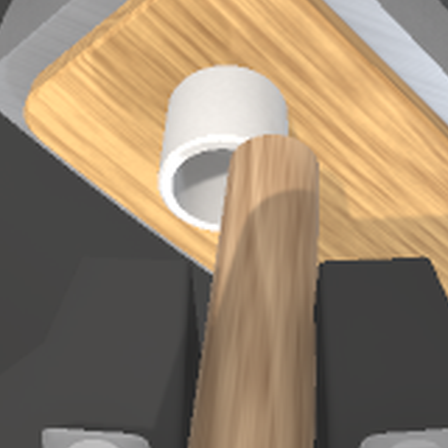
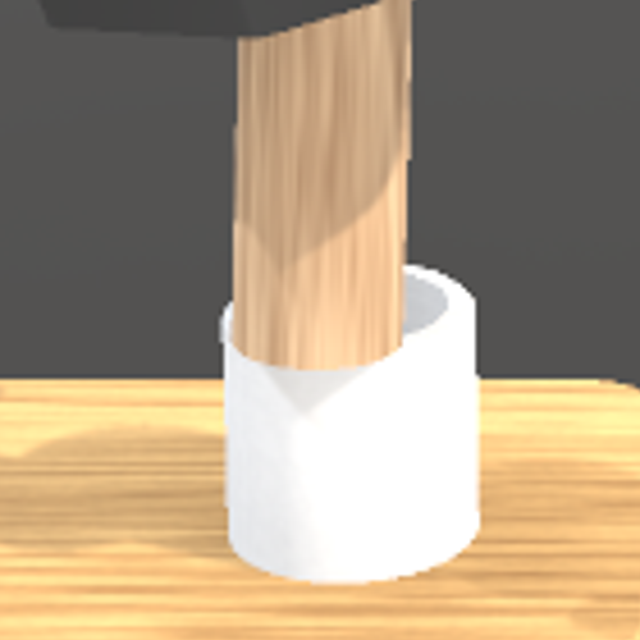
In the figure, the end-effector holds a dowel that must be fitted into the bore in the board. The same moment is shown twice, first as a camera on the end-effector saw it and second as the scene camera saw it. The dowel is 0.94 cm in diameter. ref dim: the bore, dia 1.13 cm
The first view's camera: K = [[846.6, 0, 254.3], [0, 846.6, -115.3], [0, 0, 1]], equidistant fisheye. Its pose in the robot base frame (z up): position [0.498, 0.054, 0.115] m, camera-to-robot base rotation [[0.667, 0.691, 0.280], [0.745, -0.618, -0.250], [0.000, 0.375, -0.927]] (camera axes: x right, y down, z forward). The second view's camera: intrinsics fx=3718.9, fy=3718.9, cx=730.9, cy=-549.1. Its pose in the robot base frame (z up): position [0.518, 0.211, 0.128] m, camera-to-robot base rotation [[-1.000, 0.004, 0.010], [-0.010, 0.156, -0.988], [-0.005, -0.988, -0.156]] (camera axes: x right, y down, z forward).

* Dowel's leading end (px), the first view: [274, 168]
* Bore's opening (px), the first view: [224, 188]
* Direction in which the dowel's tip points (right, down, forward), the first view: [0.07, -0.38, 0.92]
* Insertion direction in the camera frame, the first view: [0.00, -0.38, 0.93]
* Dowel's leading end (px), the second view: [317, 340]
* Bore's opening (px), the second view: [349, 305]
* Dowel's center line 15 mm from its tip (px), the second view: [324, 73]
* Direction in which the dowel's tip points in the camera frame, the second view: [-0.04, 0.99, 0.10]
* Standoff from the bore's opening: 0.5 mm
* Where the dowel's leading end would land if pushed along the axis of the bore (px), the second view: [317, 348]
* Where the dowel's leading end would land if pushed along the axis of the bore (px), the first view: [274, 165]

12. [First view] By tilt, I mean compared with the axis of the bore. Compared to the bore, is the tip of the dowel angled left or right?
Right.

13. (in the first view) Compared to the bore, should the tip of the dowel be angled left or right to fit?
Left.

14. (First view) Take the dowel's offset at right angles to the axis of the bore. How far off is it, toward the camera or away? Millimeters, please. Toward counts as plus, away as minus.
+3.3 mm

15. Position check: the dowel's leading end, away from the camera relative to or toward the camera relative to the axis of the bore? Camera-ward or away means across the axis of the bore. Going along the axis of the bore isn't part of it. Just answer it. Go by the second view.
Toward

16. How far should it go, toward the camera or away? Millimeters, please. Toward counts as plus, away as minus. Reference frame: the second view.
-5.9 mm

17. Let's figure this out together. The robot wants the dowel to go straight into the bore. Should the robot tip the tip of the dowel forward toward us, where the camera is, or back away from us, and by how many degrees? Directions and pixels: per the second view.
Back away from us, 3 degrees.
